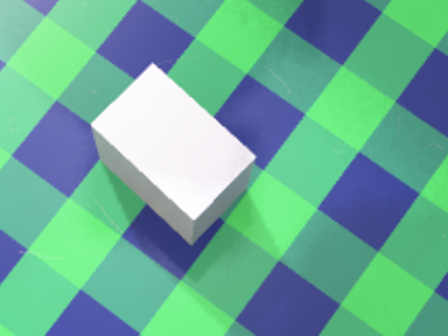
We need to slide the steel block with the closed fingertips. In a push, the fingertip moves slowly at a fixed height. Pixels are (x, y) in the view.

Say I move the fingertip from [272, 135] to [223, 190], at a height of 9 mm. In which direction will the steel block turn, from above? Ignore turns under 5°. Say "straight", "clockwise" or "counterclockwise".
clockwise
